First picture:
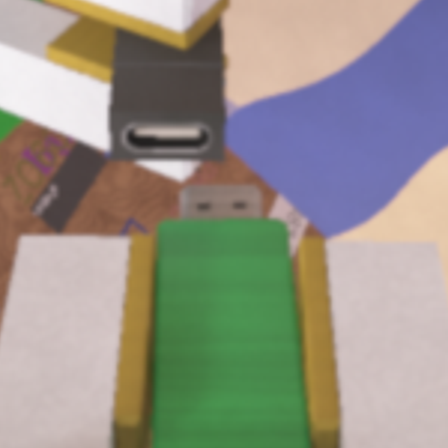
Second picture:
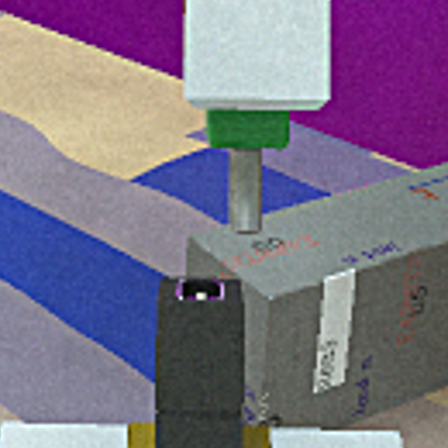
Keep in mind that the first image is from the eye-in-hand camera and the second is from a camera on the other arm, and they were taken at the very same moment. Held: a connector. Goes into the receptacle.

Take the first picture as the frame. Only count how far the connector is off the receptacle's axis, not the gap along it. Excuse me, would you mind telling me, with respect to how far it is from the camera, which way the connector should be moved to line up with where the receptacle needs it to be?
Nearer the camera
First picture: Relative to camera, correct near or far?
Near
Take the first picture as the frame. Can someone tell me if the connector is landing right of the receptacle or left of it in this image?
It's landing right of it.
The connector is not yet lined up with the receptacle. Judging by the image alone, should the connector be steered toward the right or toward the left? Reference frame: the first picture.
Toward the left
